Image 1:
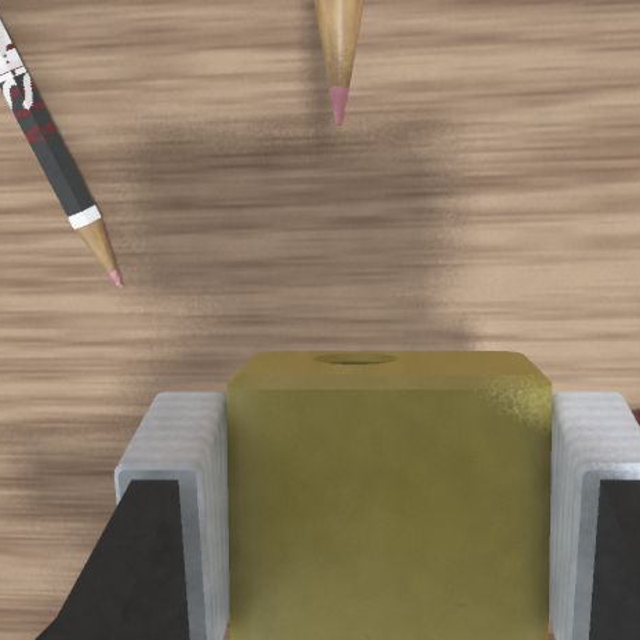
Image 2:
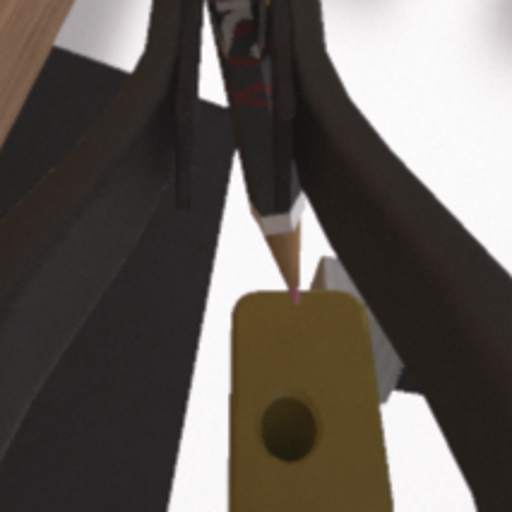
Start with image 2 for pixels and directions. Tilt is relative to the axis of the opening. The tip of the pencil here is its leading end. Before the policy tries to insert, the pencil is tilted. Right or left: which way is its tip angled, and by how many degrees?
Right, 10.4 degrees
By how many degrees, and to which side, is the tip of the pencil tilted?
10.4° to the right
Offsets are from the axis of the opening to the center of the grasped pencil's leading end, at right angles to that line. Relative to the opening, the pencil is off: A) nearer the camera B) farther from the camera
A
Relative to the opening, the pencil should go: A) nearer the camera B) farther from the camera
B
